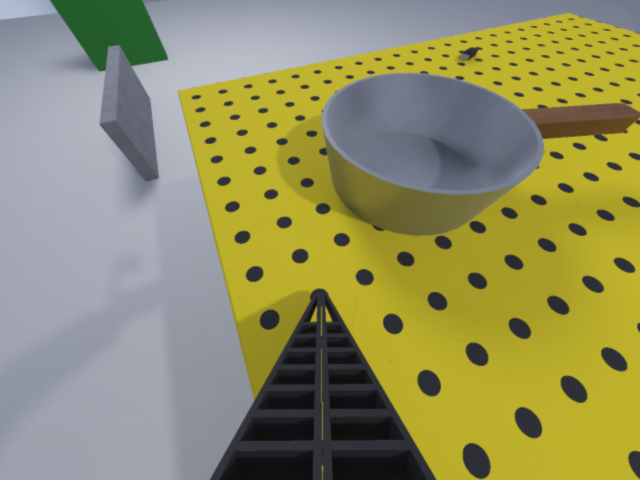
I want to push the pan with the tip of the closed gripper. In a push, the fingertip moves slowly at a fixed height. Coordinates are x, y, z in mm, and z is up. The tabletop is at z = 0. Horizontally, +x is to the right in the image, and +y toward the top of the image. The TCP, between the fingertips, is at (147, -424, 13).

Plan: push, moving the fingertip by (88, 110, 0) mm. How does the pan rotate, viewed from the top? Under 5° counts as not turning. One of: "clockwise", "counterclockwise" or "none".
counterclockwise

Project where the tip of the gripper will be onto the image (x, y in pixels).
(420, 177)

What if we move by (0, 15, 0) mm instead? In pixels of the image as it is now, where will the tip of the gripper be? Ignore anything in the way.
(321, 275)
